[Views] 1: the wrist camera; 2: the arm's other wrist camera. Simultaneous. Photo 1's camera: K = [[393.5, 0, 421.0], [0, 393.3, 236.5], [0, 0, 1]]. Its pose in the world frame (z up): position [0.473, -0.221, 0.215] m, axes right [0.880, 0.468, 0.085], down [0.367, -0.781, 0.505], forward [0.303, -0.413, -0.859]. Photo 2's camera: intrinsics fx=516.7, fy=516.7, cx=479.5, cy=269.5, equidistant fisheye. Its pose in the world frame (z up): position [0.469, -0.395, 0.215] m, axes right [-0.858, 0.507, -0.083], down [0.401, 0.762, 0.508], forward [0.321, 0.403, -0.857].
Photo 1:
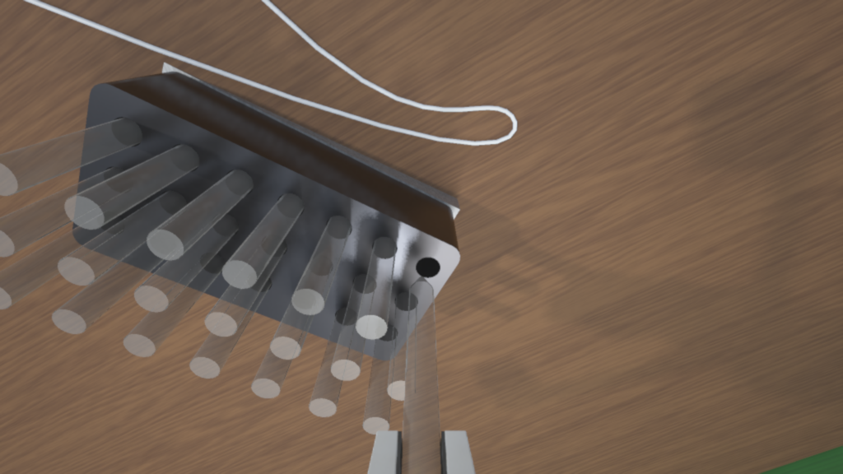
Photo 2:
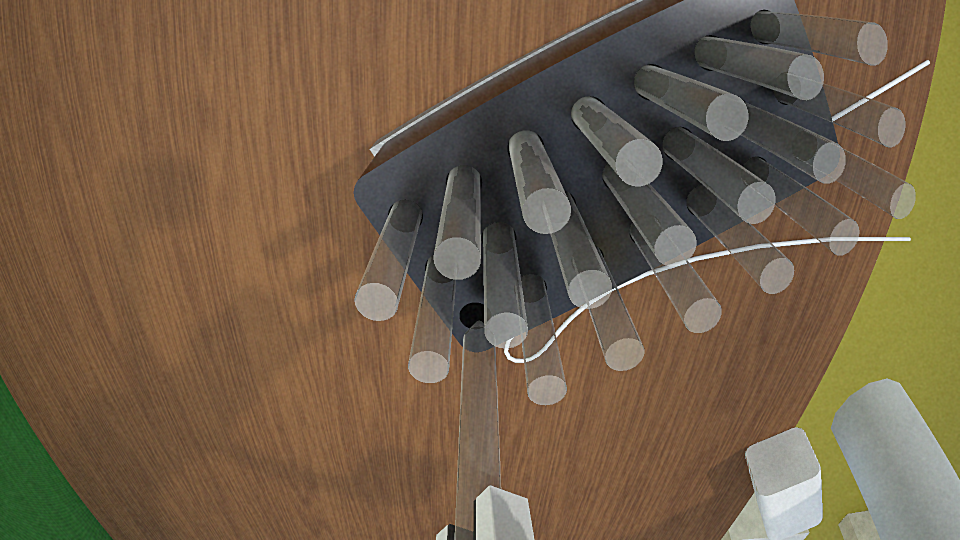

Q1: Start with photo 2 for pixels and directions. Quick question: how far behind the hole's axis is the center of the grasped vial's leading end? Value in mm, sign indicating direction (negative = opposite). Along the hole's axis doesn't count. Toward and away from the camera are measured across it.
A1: -3
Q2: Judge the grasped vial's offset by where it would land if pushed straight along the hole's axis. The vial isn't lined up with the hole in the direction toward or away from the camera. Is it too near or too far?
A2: Too near
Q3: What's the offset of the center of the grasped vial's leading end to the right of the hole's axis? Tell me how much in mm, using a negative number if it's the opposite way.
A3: 1
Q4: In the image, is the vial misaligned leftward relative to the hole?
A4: No
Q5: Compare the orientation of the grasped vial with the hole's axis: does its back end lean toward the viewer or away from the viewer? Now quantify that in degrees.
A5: 0 deg
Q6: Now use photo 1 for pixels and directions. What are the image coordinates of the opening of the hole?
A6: x=428, y=267
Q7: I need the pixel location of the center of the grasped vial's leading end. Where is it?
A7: x=421, y=278
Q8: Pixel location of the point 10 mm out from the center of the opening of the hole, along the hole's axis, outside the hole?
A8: x=428, y=279
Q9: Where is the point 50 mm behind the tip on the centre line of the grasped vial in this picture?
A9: x=421, y=361
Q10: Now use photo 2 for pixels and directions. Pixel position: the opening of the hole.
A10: x=475, y=316
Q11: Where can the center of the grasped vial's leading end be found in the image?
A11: x=479, y=323
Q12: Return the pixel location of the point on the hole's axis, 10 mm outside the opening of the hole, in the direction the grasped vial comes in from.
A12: x=475, y=331
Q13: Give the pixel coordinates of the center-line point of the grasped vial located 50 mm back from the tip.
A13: x=479, y=426
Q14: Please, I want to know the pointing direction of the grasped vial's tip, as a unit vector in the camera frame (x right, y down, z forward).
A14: [0.00, -0.47, 0.88]
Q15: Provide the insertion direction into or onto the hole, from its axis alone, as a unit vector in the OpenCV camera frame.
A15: [0.00, -0.47, 0.88]
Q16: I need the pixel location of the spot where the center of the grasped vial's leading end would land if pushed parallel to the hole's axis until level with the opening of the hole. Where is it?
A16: x=479, y=309
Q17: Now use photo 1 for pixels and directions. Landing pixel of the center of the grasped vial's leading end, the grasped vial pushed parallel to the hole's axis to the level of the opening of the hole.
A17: x=421, y=268
